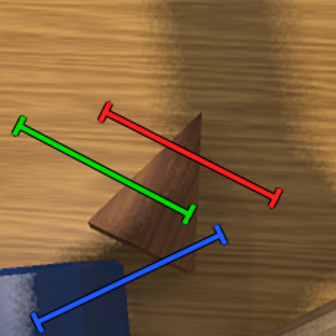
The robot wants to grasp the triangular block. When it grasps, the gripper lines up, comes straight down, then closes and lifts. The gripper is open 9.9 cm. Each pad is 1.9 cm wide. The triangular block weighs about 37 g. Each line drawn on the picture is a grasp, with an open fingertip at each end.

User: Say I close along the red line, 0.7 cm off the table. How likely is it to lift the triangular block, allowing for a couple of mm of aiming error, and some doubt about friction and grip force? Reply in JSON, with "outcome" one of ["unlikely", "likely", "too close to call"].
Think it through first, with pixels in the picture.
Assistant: Open fingertips: [105, 112] and [275, 198]
Way in: clear.
The fingers overlap it by 2.4 cm from their tips.
Width at the pads: 1.7 cm
Once gripped, the pads press on it about 20° from head-on.
Weight: about 37 g
Center of mass: [158, 204], 3.2 cm horizontally from the middle of where it's gripped
The pads can hold that.
Answer: {"outcome": "likely"}
